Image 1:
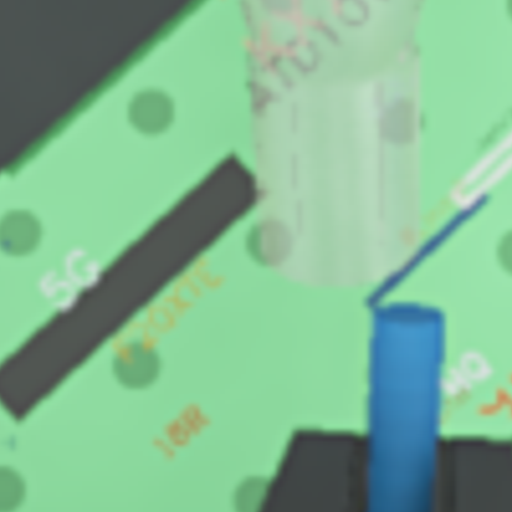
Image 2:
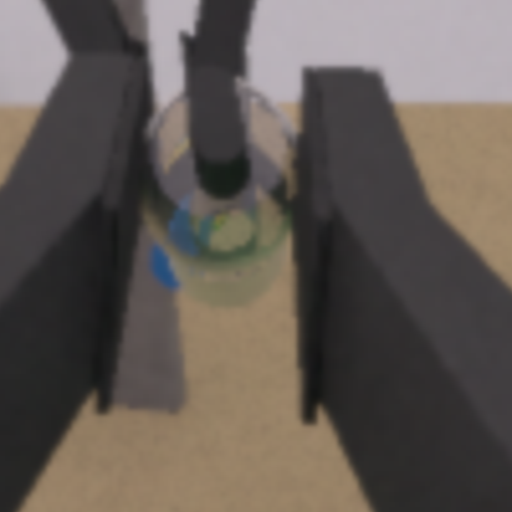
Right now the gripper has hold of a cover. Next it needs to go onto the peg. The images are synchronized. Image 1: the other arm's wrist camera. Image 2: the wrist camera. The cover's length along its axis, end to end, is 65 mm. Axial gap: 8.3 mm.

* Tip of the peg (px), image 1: (408, 313)
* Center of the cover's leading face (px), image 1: (340, 243)
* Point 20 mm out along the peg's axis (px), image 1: (417, 137)
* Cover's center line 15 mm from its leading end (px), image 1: (336, 121)
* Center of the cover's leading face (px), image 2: (227, 242)
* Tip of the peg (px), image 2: (178, 259)
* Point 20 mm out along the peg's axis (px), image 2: (170, 289)
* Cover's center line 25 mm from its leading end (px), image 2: (223, 202)
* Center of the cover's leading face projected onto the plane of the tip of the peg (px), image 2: (228, 231)
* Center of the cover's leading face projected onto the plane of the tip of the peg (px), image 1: (337, 317)

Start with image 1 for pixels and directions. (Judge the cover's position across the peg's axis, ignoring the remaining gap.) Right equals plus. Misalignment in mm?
-7.9 mm

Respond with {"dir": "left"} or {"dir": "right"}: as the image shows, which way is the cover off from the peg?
{"dir": "left"}

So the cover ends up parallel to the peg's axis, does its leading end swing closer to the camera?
Yes

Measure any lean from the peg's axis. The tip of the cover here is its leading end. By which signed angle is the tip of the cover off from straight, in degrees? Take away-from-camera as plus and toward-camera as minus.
+20°

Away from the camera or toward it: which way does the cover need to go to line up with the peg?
away

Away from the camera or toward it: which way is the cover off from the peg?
toward

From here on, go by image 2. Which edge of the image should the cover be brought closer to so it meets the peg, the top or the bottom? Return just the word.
bottom
